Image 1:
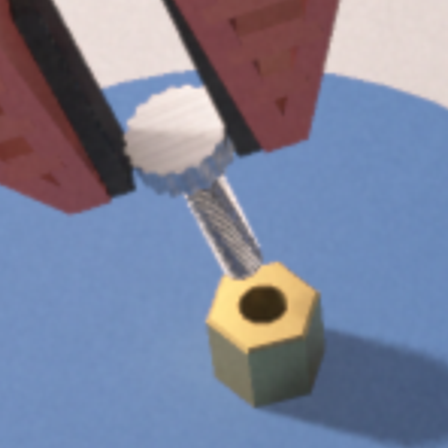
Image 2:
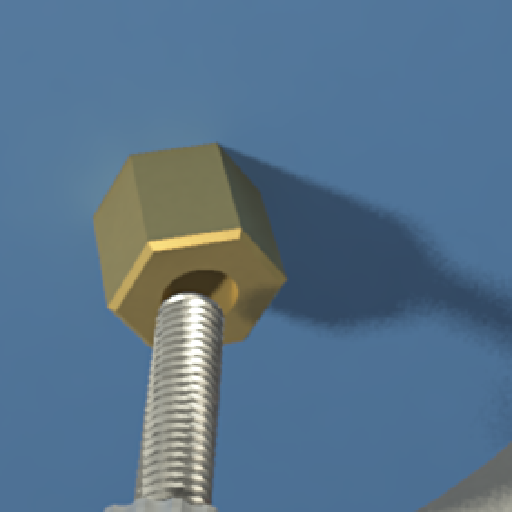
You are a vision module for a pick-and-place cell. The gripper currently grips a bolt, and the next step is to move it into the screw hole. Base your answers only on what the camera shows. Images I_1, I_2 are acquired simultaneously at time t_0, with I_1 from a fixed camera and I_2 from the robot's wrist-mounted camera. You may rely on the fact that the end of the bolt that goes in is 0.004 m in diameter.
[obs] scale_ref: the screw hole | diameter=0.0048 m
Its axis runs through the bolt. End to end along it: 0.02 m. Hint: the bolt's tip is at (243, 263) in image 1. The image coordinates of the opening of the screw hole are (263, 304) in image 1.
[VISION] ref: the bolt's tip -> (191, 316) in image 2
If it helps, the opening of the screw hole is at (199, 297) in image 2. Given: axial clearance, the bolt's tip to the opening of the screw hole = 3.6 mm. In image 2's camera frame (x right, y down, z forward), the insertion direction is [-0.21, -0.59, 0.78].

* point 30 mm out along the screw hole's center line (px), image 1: (235, 79)
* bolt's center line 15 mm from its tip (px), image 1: (192, 163)
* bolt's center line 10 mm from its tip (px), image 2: (177, 452)
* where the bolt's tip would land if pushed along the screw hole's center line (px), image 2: (181, 273)
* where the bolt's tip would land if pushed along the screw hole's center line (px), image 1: (246, 288)
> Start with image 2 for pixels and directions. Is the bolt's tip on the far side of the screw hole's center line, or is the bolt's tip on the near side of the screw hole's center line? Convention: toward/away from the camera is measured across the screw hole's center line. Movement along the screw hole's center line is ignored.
near side
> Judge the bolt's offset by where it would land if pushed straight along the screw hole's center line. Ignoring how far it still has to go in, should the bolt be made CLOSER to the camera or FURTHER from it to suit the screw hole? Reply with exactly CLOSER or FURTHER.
FURTHER
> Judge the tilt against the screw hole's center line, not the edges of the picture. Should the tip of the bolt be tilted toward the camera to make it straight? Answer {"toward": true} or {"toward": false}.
{"toward": true}
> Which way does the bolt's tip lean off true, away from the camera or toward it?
Away
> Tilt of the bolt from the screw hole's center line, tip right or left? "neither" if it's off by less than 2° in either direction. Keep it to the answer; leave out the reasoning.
right
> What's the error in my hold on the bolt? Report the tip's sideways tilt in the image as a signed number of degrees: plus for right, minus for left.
13°
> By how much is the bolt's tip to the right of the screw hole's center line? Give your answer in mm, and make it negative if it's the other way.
-0.7
